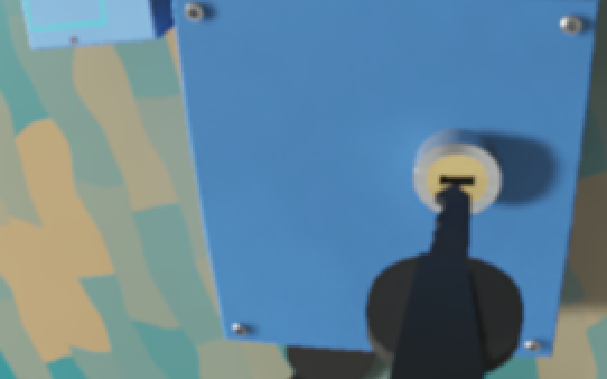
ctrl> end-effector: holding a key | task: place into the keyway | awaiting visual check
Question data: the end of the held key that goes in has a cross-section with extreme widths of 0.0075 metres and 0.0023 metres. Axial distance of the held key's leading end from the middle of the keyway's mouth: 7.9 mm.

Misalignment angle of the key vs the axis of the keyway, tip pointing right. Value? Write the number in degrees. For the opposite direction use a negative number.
1.4
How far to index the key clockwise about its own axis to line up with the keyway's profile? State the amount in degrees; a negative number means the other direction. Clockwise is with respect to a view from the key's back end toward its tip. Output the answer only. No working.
-0.7
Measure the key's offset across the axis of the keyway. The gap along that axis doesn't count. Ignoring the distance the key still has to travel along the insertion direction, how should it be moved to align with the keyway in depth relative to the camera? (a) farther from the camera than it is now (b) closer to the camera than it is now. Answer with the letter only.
a
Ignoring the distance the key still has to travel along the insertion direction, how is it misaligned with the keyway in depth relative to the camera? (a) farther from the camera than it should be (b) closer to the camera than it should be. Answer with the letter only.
b
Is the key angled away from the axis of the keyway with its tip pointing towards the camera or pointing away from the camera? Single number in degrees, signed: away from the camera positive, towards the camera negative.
-2.2
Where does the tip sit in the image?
(453, 190)
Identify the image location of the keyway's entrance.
(457, 180)
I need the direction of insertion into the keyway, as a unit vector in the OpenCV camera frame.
[0.01, -0.43, 0.90]
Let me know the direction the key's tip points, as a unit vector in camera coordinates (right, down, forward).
[0.03, -0.46, 0.89]
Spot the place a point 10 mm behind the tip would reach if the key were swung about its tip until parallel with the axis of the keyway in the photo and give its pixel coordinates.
(452, 219)
